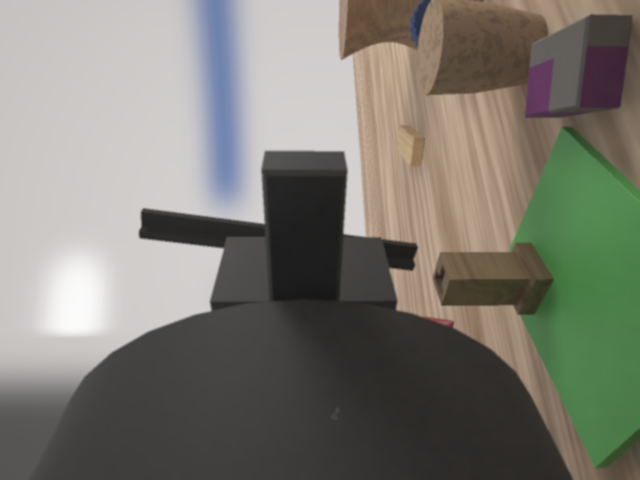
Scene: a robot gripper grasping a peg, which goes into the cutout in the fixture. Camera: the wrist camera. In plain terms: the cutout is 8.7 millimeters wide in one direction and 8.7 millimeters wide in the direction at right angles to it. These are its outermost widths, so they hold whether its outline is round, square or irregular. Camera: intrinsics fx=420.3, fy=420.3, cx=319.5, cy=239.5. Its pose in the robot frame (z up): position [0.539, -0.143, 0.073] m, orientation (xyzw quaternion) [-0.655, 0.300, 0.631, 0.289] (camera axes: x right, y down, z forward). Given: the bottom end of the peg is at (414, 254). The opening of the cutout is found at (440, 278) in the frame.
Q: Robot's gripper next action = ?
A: Tilt the peg's rear end 7 degrees toward the bottom of the picture and 7 degrees away from the viewer, pivoting on its tip. Twist it 6 degrees clockwise, as seen from its rear end. Move the peg 7.5 mm toward the bottom of the picture and 8.0 mm toward the viewer. Then guide it straight in.

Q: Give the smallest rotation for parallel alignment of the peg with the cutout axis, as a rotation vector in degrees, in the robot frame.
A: [-1, -10, 0]

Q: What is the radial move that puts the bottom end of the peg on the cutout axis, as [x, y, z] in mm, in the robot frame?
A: [0.2, -11.0, 0.0]

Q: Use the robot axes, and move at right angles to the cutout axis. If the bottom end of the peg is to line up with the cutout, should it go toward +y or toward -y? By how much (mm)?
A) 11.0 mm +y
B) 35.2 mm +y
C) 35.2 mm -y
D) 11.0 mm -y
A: D

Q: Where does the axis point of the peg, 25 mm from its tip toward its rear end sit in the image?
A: (339, 245)

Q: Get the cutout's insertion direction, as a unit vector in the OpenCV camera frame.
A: [1.00, 0.00, 0.04]

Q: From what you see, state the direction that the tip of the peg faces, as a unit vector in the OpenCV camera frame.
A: [0.98, 0.12, 0.15]

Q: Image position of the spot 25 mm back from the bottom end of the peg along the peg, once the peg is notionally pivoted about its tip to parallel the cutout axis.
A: (337, 254)

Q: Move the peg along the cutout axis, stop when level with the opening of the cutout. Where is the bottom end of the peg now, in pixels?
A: (432, 254)
